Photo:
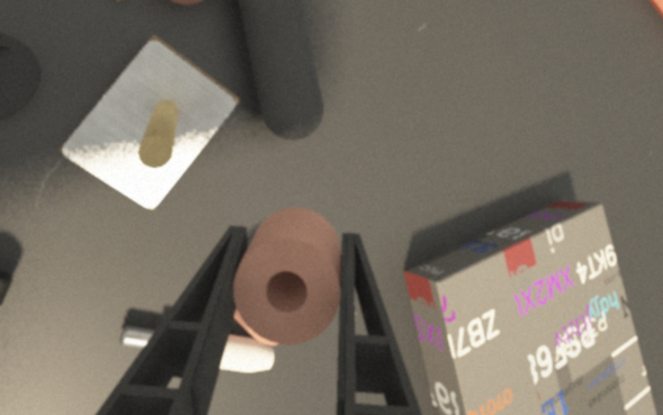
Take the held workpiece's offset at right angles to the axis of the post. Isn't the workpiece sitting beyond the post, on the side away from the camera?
Yes
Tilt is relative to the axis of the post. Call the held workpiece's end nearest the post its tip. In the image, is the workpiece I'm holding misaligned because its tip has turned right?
Yes
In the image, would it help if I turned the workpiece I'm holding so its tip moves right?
No
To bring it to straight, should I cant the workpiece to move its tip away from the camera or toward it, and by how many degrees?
Tip toward the camera, 8.1°
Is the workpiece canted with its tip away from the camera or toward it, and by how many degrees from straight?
Tip away from the camera, 8.1°
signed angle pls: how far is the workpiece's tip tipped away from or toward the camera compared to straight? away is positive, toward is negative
+8.1°
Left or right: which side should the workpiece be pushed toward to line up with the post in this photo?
left
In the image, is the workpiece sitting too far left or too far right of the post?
Right
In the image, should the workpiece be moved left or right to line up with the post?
Left
